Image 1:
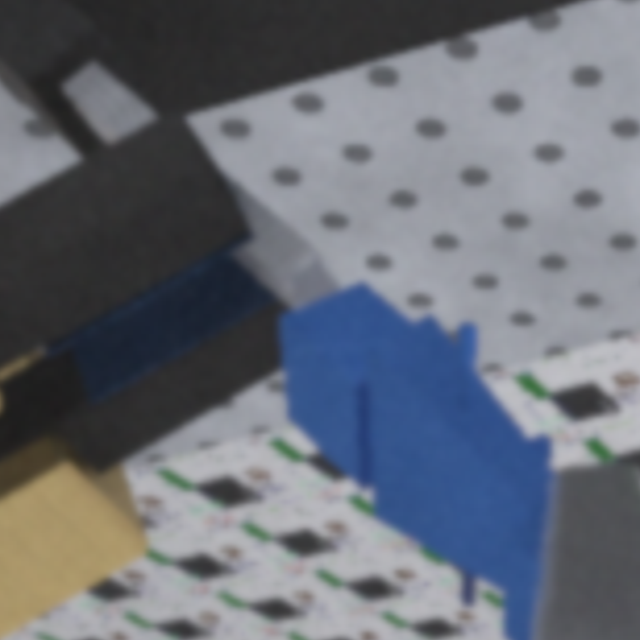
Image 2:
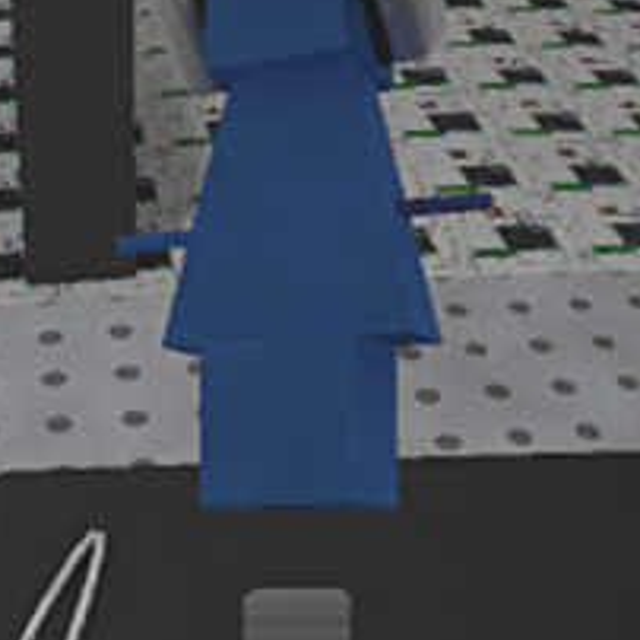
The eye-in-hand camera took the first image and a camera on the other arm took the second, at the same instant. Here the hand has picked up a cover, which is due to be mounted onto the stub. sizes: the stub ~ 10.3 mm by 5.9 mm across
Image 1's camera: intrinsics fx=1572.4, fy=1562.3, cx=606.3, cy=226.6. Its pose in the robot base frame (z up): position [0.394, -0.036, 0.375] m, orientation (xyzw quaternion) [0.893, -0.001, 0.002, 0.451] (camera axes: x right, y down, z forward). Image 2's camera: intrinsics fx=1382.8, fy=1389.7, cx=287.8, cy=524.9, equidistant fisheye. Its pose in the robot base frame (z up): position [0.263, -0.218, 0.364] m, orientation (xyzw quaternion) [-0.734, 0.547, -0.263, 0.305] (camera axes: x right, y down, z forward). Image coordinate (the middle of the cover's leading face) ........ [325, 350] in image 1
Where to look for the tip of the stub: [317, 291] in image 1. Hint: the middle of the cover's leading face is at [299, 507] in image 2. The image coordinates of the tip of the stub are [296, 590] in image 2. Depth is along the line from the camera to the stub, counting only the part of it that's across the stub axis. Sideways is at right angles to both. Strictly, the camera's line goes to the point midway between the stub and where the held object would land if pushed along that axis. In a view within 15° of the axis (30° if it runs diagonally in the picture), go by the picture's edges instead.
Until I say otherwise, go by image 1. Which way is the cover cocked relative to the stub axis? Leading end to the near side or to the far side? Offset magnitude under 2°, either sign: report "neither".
neither
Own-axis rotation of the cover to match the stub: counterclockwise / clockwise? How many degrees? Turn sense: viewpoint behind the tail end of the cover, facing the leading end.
counterclockwise, 24°
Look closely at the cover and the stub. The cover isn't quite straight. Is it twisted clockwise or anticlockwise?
clockwise
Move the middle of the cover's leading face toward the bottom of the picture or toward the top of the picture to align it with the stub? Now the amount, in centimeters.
up, 0.48 cm
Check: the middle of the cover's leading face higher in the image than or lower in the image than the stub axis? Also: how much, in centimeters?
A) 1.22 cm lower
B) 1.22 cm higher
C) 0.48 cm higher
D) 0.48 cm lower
D
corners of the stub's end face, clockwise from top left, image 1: [289, 281], [317, 257], [345, 300], [318, 323]
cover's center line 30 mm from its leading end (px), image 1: [477, 486]
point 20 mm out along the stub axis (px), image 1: [410, 371]
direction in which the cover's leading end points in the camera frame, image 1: [-0.66, -0.45, 0.60]
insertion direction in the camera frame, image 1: [-0.65, -0.45, 0.61]
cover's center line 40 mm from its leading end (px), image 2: [301, 109]
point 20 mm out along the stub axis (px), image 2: [295, 390]
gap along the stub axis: 0.81 cm
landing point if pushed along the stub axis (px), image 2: [299, 592]
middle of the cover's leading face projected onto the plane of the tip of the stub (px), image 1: [289, 317]
